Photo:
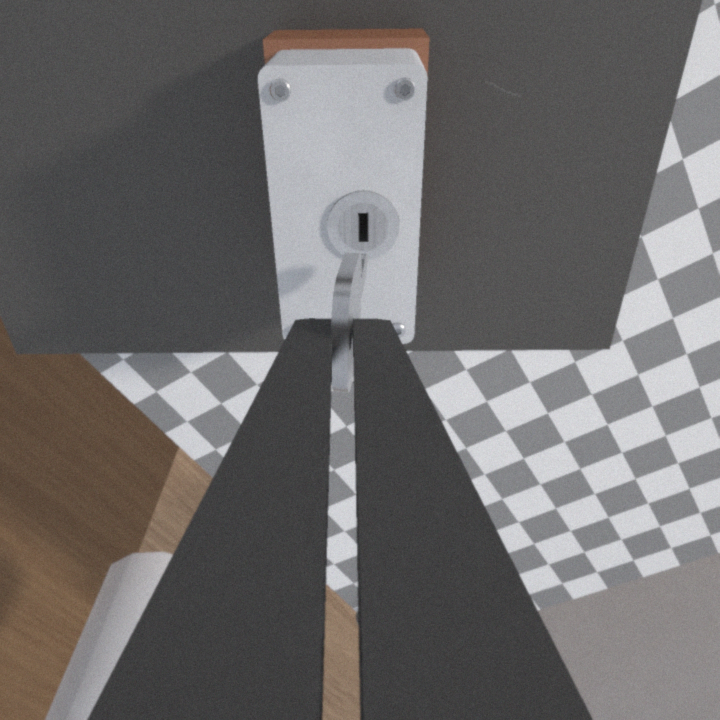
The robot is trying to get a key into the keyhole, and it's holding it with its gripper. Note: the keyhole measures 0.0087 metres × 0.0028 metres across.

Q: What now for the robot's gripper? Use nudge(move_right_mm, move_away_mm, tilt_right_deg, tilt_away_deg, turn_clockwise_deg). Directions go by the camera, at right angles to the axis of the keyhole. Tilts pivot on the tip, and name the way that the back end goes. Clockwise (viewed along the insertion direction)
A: nudge(-0.1, -6.7, 5, 2, -2)
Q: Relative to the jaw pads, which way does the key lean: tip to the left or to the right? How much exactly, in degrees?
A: 7° right
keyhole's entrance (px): (363, 227)
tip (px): (363, 259)
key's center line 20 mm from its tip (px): (355, 291)
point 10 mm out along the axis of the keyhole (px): (363, 241)
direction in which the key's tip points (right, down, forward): [0.11, -0.53, 0.84]
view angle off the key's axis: 24°
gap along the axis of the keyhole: 6.9 mm
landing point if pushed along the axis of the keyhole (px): (363, 249)
